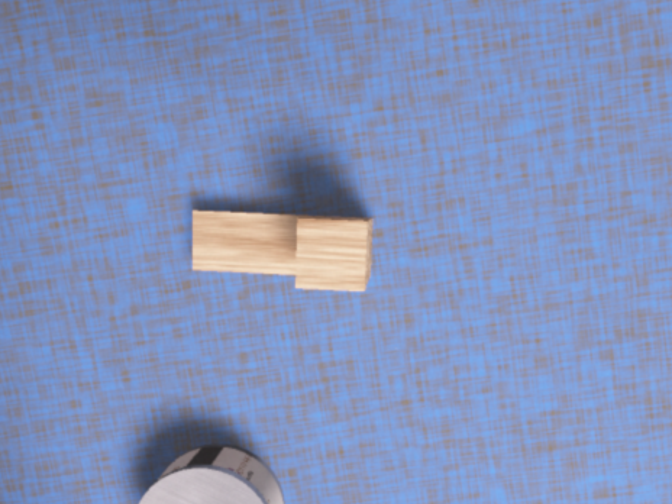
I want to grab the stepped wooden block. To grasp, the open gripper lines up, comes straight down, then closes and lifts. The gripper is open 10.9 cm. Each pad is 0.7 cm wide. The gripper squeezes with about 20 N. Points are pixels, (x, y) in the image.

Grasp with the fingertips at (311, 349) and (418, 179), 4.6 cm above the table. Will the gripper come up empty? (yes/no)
yes
